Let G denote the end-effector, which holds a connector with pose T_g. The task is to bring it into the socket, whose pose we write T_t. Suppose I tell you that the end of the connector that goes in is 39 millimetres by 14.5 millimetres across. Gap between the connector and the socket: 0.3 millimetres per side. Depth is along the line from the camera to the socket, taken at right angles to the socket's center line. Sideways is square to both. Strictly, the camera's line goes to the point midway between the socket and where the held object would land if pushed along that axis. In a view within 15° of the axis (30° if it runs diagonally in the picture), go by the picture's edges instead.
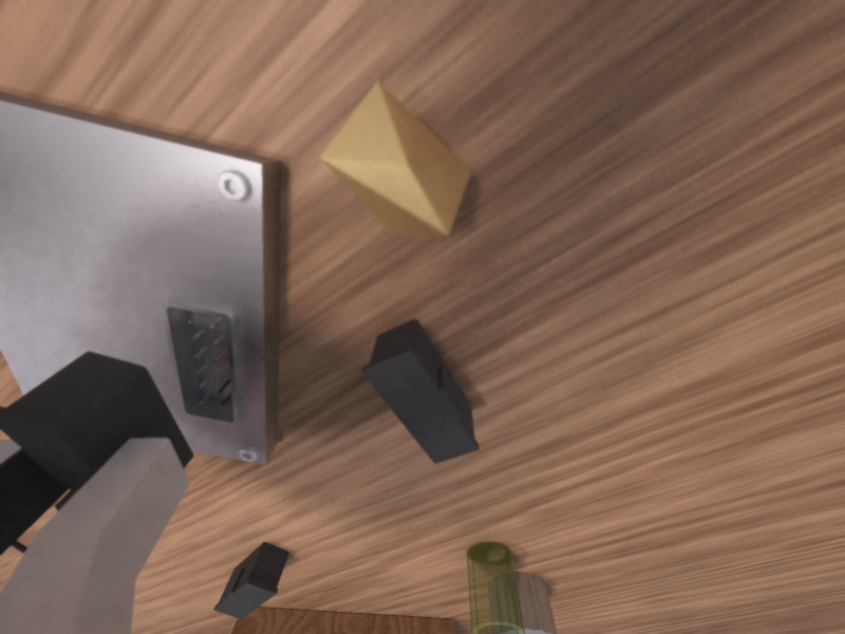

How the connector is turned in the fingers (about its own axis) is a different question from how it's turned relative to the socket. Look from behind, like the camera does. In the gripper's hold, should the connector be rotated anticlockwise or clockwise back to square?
It should be rotated anticlockwise by 9 degrees.

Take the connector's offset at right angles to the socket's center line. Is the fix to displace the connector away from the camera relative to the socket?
No

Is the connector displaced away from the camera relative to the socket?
Yes

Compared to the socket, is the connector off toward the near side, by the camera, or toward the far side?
Toward the far side, 5 mm.

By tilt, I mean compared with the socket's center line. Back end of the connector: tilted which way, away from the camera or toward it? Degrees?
Away from the camera, 12°

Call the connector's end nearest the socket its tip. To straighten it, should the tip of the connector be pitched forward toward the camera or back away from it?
The tip should be pitched back away from the camera.

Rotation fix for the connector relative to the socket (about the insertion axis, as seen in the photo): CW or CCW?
CW

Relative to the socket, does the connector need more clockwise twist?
Yes.
